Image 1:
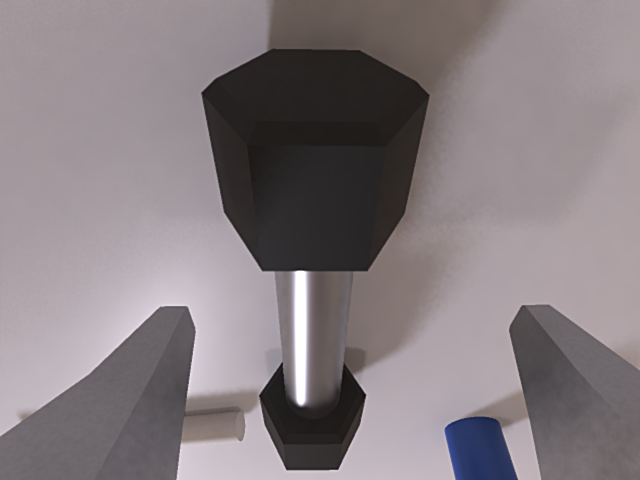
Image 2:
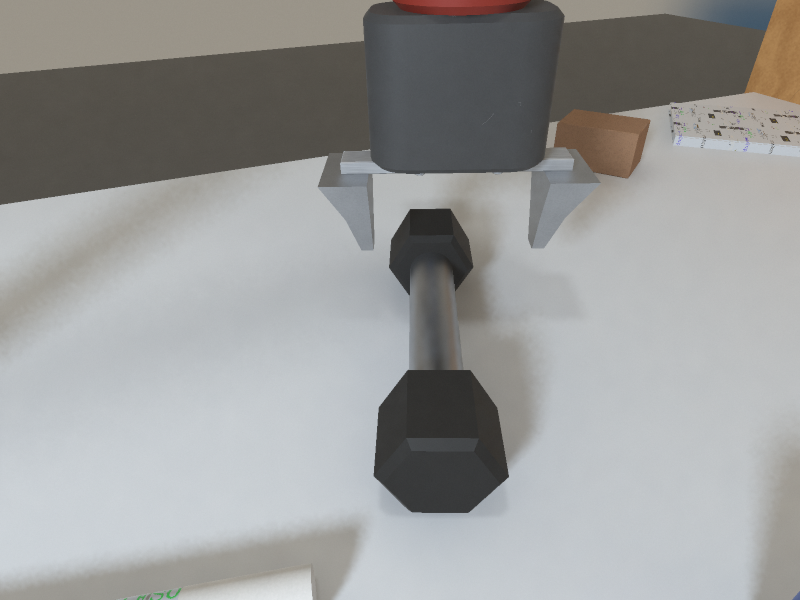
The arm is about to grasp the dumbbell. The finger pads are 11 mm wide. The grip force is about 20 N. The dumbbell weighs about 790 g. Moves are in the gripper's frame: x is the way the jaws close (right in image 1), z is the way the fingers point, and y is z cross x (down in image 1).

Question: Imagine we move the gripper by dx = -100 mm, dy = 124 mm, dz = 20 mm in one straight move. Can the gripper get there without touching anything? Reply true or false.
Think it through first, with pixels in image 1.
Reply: Path of the gripper's tip: (354, 316) to (132, 432)
Height above the table: 44 mm to 24 mm
After 88 mm, a finger hits the dumbbell at (313, 402).
Answer: false
